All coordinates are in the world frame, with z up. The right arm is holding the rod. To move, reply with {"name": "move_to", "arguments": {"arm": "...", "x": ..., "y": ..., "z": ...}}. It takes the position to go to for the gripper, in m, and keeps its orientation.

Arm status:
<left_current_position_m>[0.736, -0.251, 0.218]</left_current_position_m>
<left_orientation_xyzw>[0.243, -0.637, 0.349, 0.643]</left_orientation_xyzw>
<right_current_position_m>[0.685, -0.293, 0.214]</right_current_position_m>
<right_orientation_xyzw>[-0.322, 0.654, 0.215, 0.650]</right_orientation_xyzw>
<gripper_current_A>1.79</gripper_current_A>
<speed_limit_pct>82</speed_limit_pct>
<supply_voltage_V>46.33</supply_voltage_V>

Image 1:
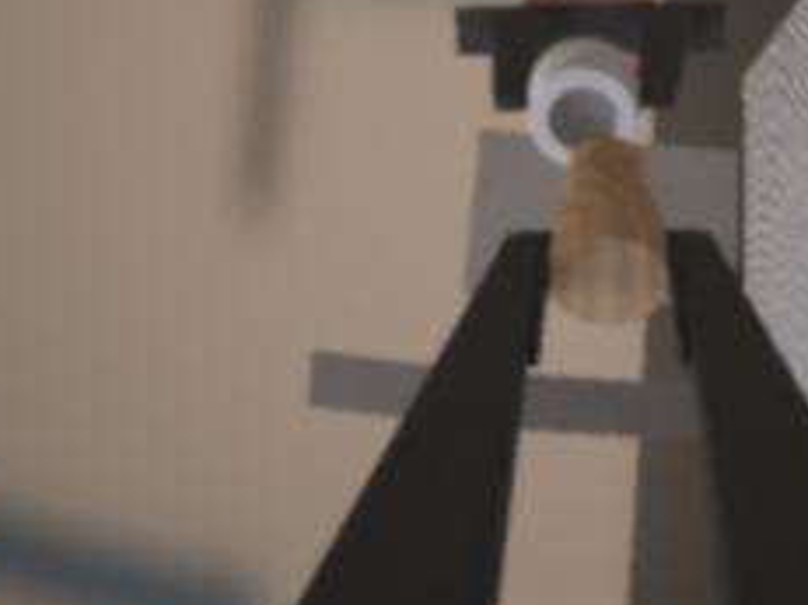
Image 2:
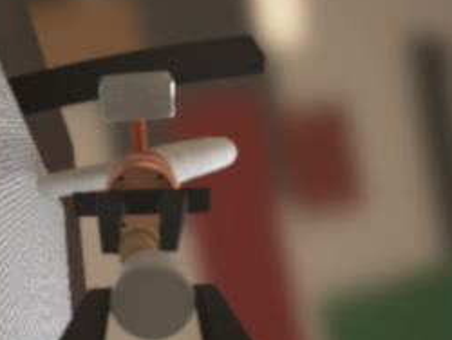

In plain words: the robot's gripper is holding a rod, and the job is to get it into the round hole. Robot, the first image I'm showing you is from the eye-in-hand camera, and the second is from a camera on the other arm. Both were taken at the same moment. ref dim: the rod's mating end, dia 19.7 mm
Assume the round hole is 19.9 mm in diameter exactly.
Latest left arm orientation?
[0.243, -0.637, 0.349, 0.643]

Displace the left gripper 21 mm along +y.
{"name": "move_to", "arguments": {"arm": "left", "x": 0.736, "y": -0.230, "z": 0.218}}
